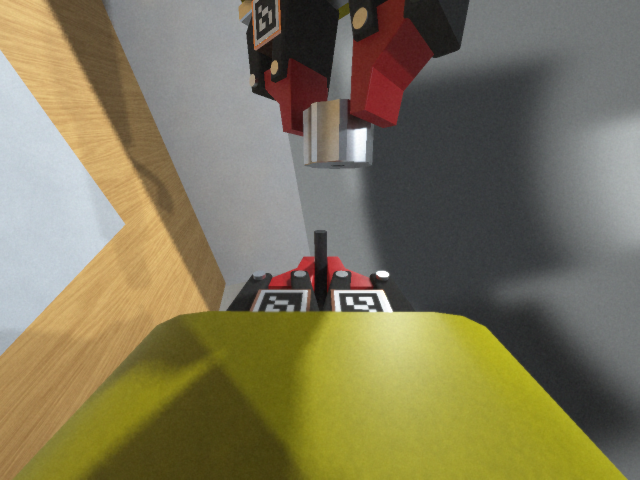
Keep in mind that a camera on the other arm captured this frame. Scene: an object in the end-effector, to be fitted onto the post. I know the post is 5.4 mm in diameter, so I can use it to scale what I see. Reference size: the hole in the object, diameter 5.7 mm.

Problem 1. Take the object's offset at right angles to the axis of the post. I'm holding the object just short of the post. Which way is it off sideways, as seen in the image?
Right.

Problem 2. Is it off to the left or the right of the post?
right

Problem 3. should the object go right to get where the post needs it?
no

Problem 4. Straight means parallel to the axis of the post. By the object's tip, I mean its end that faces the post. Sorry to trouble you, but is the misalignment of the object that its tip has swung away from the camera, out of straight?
No

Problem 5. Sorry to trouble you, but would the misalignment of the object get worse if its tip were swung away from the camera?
No

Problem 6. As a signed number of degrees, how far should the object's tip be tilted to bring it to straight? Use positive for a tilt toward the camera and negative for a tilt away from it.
-5°

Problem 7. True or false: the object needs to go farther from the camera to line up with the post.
False

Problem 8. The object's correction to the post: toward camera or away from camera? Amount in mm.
Toward camera, 4.2 mm.
